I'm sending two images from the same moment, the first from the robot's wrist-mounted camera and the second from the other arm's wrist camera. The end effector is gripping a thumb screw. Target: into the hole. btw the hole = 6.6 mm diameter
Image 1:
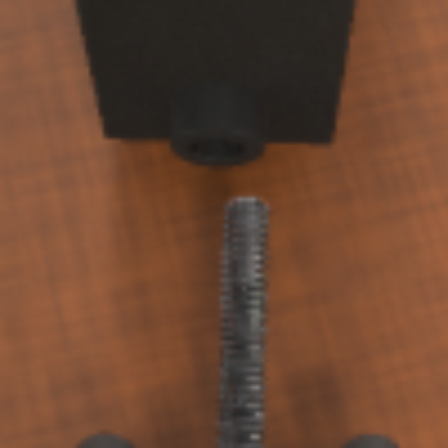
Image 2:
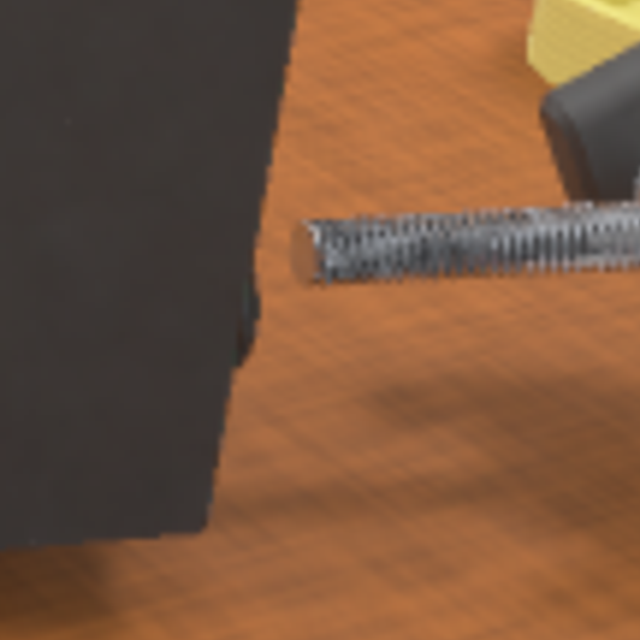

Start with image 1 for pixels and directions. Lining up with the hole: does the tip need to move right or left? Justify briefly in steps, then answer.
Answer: Tip at x=247, y=204, hole at x=217, y=150
Gap along the axis ≈ 7.9 mm
Pushed straight in, it lands at x=248, y=146
Its miss has a component of 31.5 px right
Scale that way ≈ 7.93 px/mm
Offset = 31.5 / 7.93 = 4.0 mm
So: left

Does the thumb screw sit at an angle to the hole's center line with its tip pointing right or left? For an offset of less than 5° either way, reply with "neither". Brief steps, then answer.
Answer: Tip at x=247, y=204
20 mm back along its center line: x=243, y=362
If it were straight, that would be at x=243, y=362
The difference has a component of 0.0 px left
At about 8.44 px/mm, that's 0.0 / 8.44 = 0.0 mm
Its tail end leans asin(0.0 / 20) = 0° that way
So: neither
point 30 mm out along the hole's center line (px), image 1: x=209, y=381
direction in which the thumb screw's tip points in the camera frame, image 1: [0.03, -0.94, 0.35]
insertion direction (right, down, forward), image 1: [0.03, -0.94, 0.35]
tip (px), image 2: x=302, y=254
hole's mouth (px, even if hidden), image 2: x=230, y=297
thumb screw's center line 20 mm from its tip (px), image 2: x=517, y=242
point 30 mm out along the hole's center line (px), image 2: x=558, y=278
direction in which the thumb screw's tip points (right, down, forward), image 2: [-0.97, 0.05, -0.24]
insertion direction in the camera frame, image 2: [-0.97, 0.05, -0.24]
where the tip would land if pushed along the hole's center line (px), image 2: x=215, y=258
